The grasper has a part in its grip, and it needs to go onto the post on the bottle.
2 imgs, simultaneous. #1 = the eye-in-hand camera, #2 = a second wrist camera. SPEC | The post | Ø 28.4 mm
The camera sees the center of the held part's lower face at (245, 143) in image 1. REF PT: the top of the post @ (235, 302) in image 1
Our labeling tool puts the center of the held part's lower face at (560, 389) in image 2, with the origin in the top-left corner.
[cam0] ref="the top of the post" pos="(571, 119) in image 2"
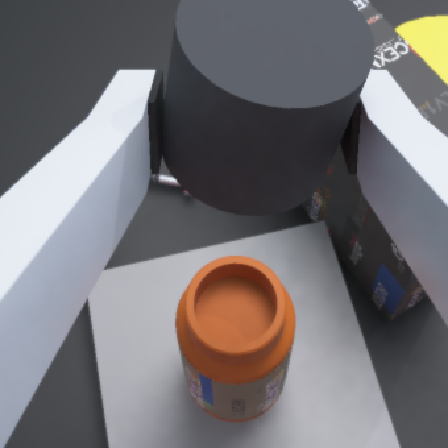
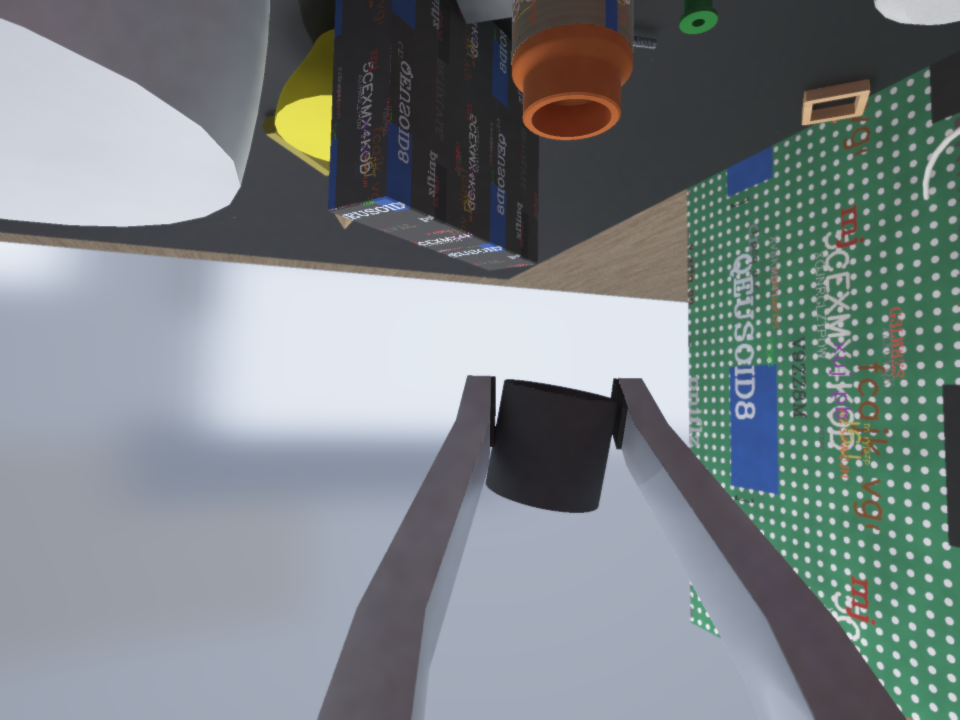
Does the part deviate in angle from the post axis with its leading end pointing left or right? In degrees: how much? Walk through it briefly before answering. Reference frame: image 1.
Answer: Leading end at (245, 143)
30 mm back along its center line: (275, 34)
If it were straight, that would be at (246, 48)
The difference has a component of 29.1 px right
At about 6.1 px/mm, that's 29.1 / 6.1 = 4.8 mm
Its rear end leans asin(4.8 / 30) = 9° that way, so its leading end points left
Answer: 9 deg left
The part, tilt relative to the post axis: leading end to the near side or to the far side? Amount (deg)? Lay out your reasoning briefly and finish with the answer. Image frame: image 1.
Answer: If it were straight, the part would be seen about 31° from end-on
It's seen about 39° from end-on
Its rear end leans 39 - 31 = 8° to the far side, so its leading end points to the near side
Answer: 8 deg to the near side
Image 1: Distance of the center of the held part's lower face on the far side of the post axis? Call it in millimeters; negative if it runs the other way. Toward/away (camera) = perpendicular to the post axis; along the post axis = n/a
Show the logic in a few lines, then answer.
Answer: Image 1: leading end at (245, 143), post at (235, 302)
Image 2: leading end at (560, 389), post at (571, 119)
Let g be the gap along the axis, d the offset away from image 1's camera, and s the offset to the right in image 1
s ≈ 2.0 mm
In image 1 it looks 30.0 mm out along the axis: 0.33 g + 0.94 d - 0.01 s = 30.0
In image 2 it looks 72.8 mm out along the axis: 0.9 g + 0.44 d - 0.06 s = 72.8
Solving: g = 79.0 mm, d = 4.2 mm
Answer: 4.2
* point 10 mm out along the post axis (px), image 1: (235, 290)
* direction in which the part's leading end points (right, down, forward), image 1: [-0.16, 0.64, 0.75]
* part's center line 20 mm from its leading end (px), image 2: (548, 456)
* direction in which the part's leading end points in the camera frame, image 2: [0.17, -0.98, -0.05]
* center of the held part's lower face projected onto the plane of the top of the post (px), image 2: (562, 125)
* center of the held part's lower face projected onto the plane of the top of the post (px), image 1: (242, 289)
